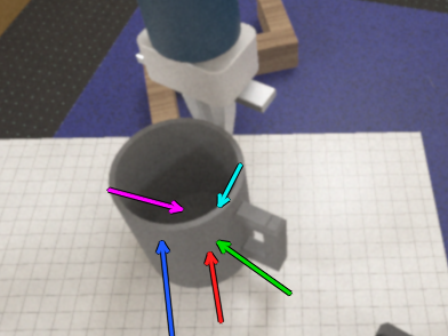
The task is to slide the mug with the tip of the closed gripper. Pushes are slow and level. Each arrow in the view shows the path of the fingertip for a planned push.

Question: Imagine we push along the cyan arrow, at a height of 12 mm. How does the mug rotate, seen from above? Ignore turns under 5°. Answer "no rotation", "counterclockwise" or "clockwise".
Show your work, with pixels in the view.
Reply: The push goes from [240, 165] to [219, 205].
In the view, it goes mostly down.
The center of mass is at [200, 215]. Projected to the push's height, it's at [205, 233].
The push's line passes through the center of mass.
Pushing down, through the center of mass, slides it with almost no turn.
Answer: no rotation
